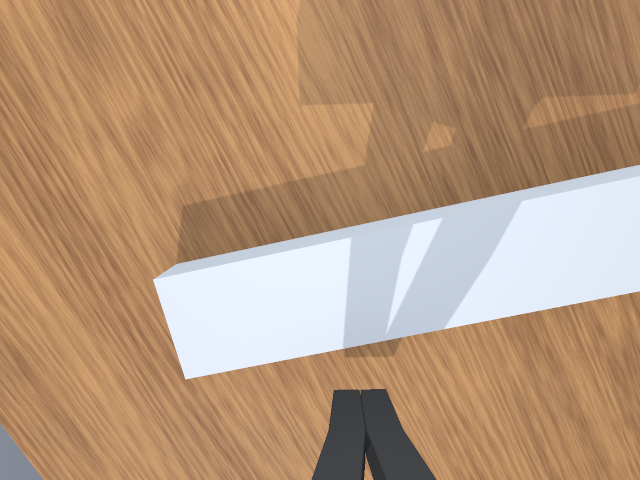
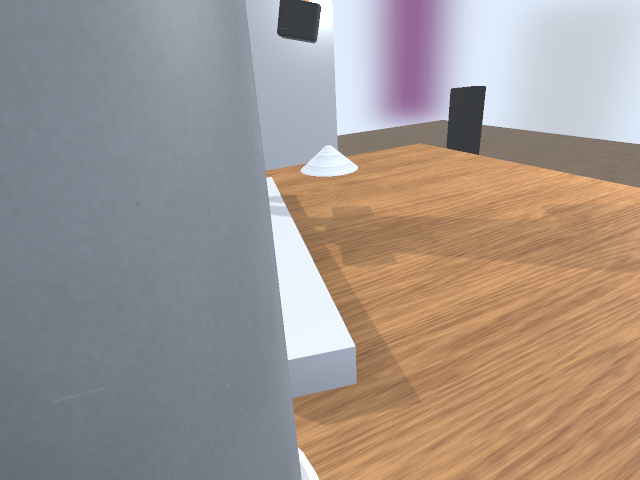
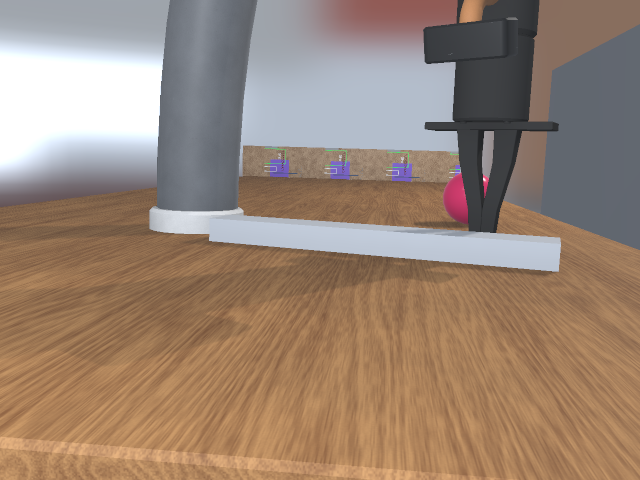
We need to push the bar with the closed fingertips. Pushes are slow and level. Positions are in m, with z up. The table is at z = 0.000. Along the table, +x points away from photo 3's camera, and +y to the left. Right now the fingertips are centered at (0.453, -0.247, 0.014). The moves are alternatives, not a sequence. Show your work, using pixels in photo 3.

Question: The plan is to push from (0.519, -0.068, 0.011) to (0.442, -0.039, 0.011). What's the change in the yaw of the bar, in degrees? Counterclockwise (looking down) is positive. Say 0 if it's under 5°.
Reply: Center of mass: (373, 239)
Path: (266, 222) to (221, 232)
Looking along the push, its line passes 0.113 m right of the center of mass.
Pushing on the right turns it counterclockwise.
Answer: 21

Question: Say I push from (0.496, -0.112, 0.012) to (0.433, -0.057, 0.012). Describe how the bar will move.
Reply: Center of mass: (373, 239)
Path: (314, 226) to (243, 233)
Looking along the push, its line passes 0.072 m right of the center of mass.
Pushing on the right turns it counterclockwise.
Answer: It slides, and turns counterclockwise by about 25° (seen from above).

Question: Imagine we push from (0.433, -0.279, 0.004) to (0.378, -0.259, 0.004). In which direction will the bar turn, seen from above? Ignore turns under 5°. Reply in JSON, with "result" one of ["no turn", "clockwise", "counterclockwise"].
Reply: Center of mass: (373, 239)
Path: (529, 252) to (526, 264)
Looking along the push, its line passes 0.116 m left of the center of mass.
Pushing on the left turns it clockwise.
Answer: {"result": "clockwise"}

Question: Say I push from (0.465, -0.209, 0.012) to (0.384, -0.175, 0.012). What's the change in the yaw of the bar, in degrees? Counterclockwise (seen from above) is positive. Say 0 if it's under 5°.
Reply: Center of mass: (373, 239)
Path: (431, 234) to (404, 248)
Looking along the push, its line passes 0.037 m left of the center of mass.
Pushing on the left turns it clockwise.
Answer: -28

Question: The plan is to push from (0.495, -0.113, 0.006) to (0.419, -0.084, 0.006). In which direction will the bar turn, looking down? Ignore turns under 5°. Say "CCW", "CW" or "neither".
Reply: Center of mass: (373, 239)
Path: (315, 233) to (276, 245)
Looking along the push, its line passes 0.062 m right of the center of mass.
Pushing on the right turns it counterclockwise.
Answer: CCW
